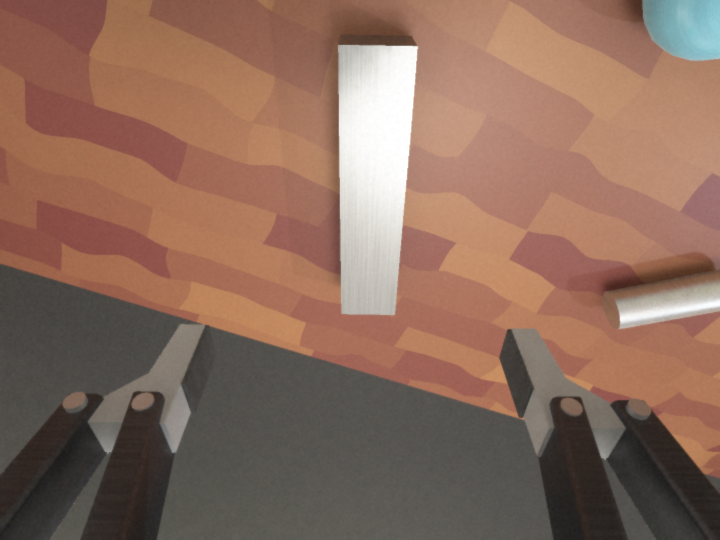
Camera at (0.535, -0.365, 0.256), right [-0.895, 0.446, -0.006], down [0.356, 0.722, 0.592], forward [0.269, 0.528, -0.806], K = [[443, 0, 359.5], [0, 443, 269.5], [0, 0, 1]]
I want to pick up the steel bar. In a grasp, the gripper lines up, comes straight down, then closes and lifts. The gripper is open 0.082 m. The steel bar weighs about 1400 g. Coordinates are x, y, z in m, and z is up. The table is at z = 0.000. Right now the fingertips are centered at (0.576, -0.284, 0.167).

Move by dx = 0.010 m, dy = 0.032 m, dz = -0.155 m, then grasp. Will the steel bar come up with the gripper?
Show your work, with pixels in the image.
Open fingertips: (302, 194) and (436, 196)
Their height above the table: 0.012 m
Way in: clear.
The fingers overlap it by 0.018 m from their tips.
Width at the pads: 0.036 m
Once gripped, the pads press on it head-on.
Weight: about 1400 g
Center of mass: (371, 194), 0.002 m horizontally from the middle of where it's gripped
The pads can hold that.
Answer: Yes

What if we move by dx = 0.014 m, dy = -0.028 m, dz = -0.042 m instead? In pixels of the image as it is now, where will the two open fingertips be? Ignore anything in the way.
(162, 209) and (406, 212)

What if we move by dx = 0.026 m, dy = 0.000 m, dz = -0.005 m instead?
(149, 354) and (415, 357)
